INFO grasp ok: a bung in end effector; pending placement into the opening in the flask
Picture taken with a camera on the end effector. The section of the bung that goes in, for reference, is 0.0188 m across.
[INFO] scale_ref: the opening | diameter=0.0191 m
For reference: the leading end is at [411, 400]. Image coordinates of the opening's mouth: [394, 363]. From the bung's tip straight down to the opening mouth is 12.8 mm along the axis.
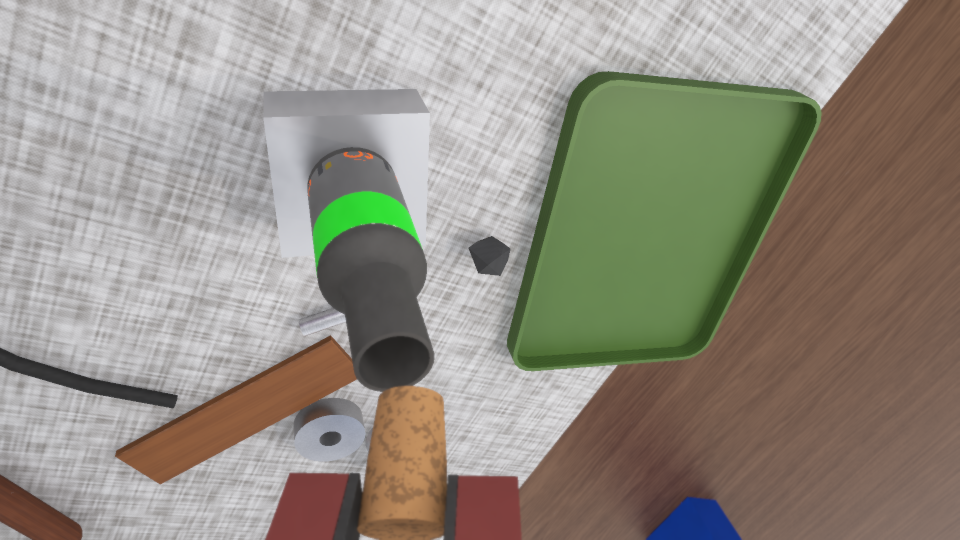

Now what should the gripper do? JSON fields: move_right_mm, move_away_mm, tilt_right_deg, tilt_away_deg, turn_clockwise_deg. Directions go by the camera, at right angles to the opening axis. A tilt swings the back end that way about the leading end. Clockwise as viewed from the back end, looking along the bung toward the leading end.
{"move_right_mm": -1.8, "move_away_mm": -1.6, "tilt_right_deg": 16, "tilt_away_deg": -16, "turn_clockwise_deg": 0}
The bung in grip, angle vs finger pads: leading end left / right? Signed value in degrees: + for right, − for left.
-1.3
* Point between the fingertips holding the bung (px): [405, 493]
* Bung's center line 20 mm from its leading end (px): [406, 480]
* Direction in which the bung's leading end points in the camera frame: [-0.01, -0.80, 0.60]
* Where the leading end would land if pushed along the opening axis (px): [402, 365]
